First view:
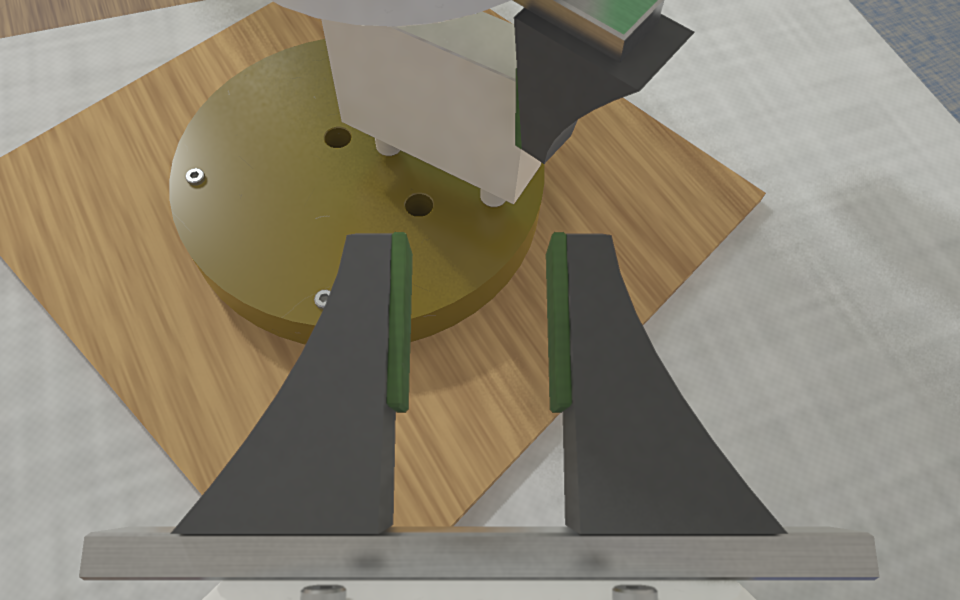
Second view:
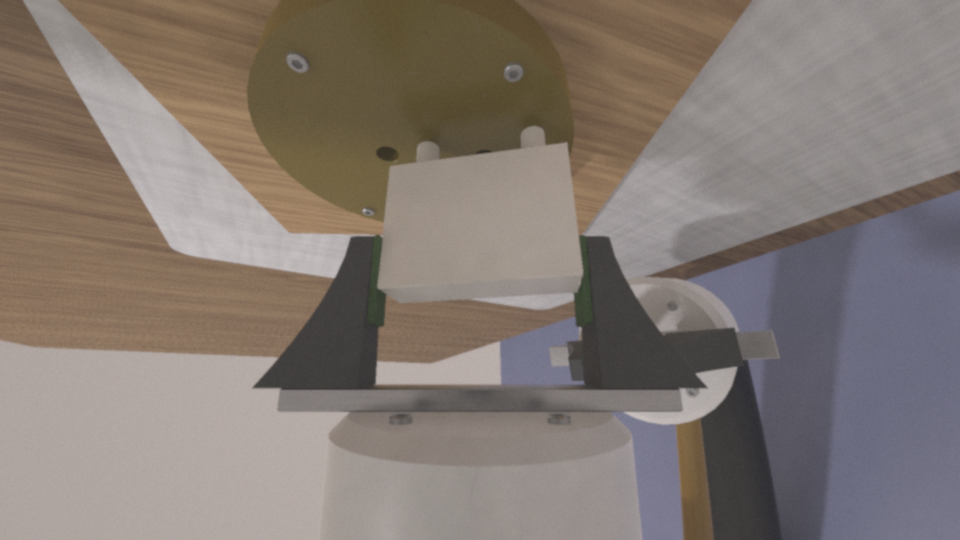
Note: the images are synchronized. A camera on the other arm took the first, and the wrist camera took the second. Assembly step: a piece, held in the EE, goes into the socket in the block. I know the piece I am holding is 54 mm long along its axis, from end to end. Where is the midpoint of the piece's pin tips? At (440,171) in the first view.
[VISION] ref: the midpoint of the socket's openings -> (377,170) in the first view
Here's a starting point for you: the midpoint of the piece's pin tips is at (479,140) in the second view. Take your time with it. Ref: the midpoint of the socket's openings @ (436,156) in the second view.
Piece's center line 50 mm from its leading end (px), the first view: (437,34)
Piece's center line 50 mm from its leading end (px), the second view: (480,276)
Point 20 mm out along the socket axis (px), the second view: (434,201)
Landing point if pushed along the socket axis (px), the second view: (479,135)
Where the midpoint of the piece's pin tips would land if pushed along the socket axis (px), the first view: (440,176)
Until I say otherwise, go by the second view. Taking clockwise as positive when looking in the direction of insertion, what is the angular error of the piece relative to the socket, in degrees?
-14°
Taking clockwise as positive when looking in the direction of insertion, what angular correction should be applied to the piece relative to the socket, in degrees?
14°
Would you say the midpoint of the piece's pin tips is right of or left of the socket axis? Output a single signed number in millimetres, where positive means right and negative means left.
15
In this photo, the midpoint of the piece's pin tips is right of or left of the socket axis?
Right
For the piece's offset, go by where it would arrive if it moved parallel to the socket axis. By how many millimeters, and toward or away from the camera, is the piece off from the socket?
12 mm toward the camera.
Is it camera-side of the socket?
Yes.
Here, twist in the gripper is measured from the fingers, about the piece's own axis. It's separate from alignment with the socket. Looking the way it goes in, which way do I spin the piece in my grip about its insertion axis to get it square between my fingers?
Clockwise
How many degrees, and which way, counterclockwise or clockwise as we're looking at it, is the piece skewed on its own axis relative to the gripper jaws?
11 degrees counterclockwise
